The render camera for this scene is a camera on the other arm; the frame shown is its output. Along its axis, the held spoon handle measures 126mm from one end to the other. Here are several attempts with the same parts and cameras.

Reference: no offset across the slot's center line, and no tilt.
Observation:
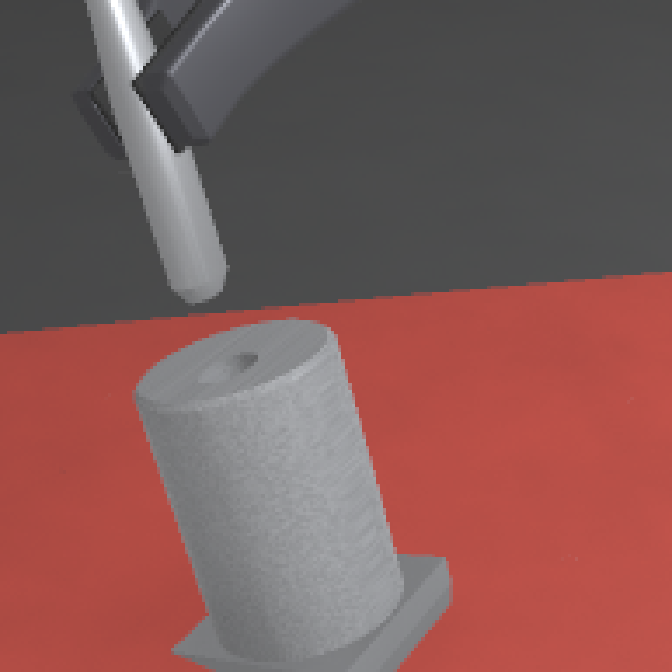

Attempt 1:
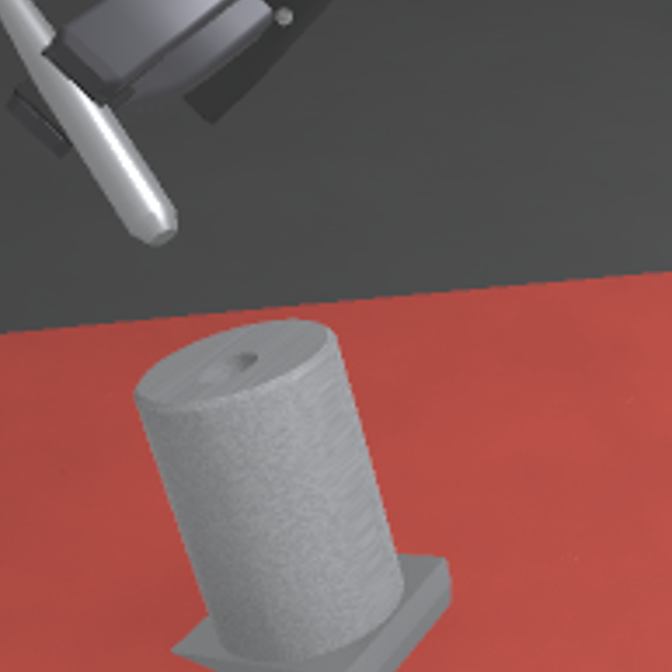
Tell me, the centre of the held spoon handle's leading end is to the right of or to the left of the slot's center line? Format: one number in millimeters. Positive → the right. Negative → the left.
-4.4
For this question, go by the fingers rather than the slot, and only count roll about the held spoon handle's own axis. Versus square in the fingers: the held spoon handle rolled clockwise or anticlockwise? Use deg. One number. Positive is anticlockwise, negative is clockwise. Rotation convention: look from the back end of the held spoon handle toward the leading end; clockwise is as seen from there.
28
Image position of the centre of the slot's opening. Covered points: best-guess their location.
(228, 368)
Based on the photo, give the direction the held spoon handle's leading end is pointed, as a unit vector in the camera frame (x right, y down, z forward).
[0.52, 0.83, -0.21]
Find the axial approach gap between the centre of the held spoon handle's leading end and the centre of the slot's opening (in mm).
27.7

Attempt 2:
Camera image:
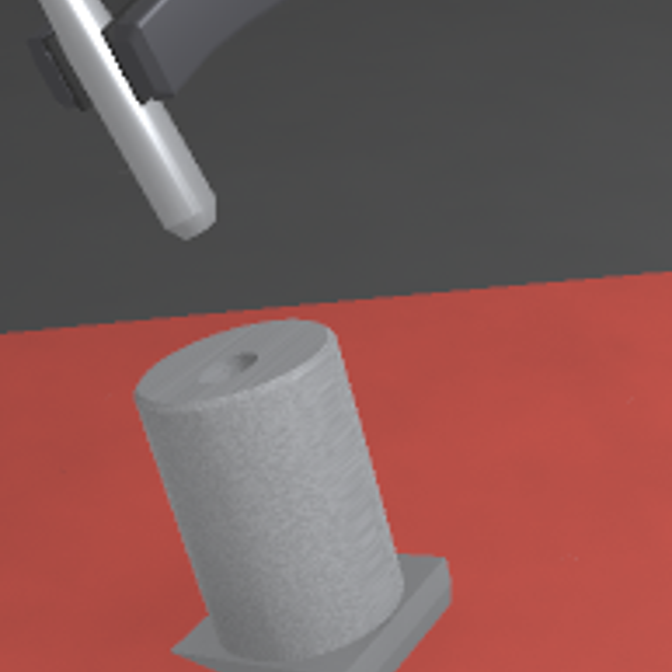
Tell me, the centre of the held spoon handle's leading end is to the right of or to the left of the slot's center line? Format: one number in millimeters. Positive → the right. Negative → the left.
3.0
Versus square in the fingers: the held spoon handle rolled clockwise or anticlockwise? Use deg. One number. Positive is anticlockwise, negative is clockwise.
9
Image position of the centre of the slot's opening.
(228, 368)
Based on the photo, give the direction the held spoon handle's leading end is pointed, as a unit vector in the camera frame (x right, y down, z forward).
[0.49, 0.85, 0.21]
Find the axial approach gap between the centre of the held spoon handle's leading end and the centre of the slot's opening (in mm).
28.3
